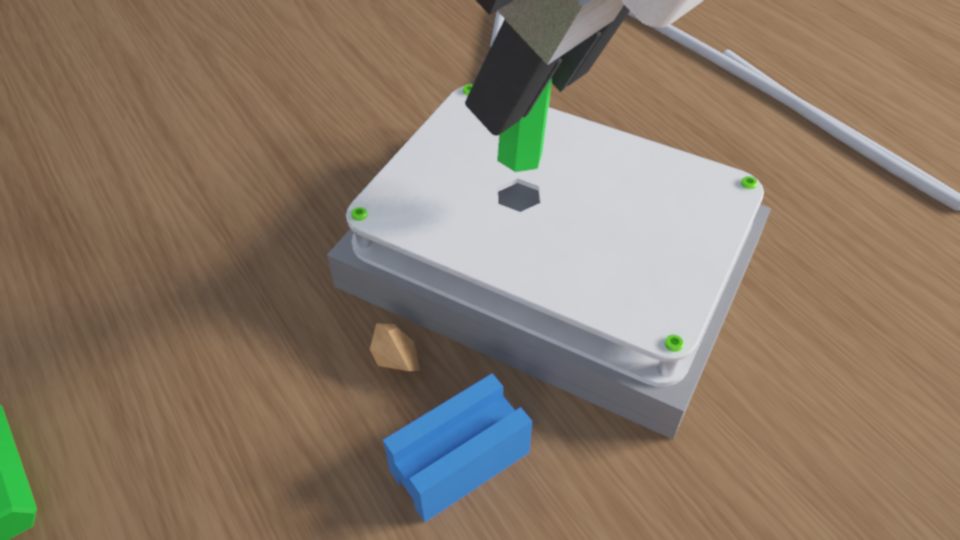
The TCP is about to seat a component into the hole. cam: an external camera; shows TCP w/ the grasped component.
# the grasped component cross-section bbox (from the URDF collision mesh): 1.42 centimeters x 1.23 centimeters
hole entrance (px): (518, 194)
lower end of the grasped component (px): (519, 160)
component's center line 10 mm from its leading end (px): (522, 132)
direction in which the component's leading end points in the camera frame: [-0.05, 0.69, 0.72]
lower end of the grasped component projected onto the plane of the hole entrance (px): (517, 201)
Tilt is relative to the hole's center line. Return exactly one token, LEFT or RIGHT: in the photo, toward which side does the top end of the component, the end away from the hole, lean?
RIGHT
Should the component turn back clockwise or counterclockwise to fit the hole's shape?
counterclockwise
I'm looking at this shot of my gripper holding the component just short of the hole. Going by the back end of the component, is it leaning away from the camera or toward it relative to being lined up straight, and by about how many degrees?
Away from the camera, 4.1°
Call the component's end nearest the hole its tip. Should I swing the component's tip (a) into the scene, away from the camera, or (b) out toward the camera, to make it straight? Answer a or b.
a
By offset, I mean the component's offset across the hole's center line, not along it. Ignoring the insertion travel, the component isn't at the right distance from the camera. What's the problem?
It's too close to the camera.
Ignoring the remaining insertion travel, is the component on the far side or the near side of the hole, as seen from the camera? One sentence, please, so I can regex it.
It is on the near side.
